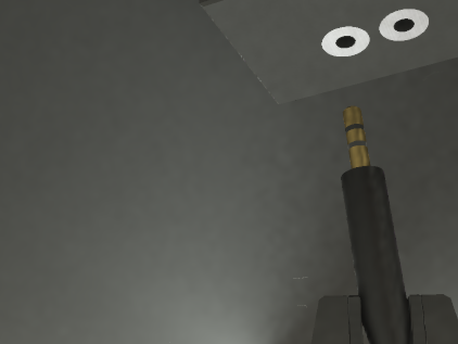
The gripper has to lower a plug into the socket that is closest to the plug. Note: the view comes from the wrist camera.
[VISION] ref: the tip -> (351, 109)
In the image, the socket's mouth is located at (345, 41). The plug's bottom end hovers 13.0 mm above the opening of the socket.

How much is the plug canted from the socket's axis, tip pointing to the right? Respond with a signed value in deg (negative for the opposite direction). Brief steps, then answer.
Tip at (351, 109)
30 mm back along its center line: (376, 259)
If it were straight, that would be at (367, 259)
The difference has a component of 8.2 px to the right
At about 5.93 px/mm, that's 8.2 / 5.93 = 1.4 mm
Its tail end leans asin(1.4 / 30) = 3° that way, so its tip points to the left
Answer: -3
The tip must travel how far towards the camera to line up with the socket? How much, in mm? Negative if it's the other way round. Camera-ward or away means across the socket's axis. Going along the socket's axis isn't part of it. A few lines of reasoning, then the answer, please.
Tip at (351, 109), socket at (345, 41)
Gap along the axis ≈ 13.0 mm
Pushed straight in, it lands at (345, 53)
Its miss has a component of 11.6 px further from the camera
Scale that way ≈ 3.12 px/mm
Offset = 11.6 / 3.12 = 3.7 mm
Answer: 3.7
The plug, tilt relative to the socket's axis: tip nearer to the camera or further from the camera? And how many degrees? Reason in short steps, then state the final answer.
If it were straight, the plug would be seen about 58° from end-on
It's seen about 60° from end-on
Its tail end leans 60 - 58 = 2° further from the camera, so its tip points nearer to the camera
Answer: nearer, 2°
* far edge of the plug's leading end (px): (351, 112)
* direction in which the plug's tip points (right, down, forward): [-0.10, -0.90, 0.43]
